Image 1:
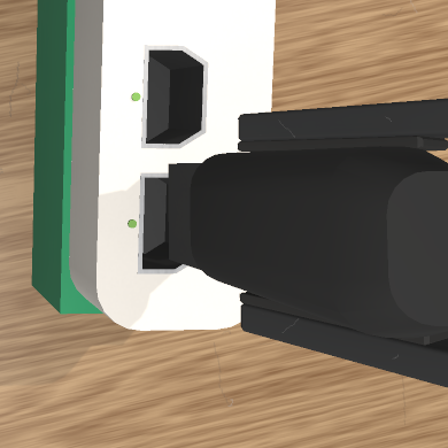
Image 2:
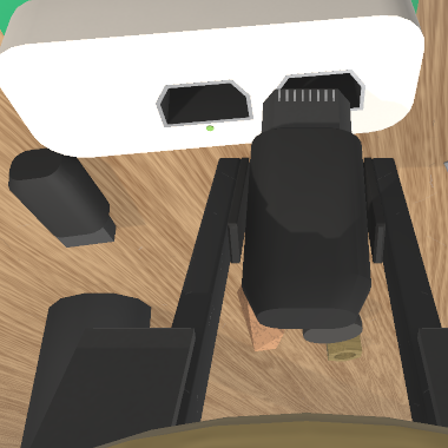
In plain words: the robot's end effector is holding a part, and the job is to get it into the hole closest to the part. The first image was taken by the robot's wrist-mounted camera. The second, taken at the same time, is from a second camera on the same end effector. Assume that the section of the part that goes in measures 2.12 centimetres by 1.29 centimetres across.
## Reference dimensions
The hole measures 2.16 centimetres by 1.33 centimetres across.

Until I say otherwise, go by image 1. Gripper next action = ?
Swing the part's rear end 4 degrees down in the image and 5 degrees farther from the camera, pivoting on its tip. Shift the part 4 mm down in the image and 1 mm closer to the camera. Then guide it straight in.
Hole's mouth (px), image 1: [170, 223]
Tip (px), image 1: [196, 211]
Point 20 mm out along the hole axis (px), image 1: [231, 244]
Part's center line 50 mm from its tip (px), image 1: [423, 245]
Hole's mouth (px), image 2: [319, 93]
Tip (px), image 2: [306, 105]
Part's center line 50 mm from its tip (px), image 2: [306, 306]
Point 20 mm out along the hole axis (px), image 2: [328, 156]
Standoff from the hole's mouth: 6 mm
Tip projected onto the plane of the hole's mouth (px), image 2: [304, 88]
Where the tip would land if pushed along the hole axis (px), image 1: [181, 207]
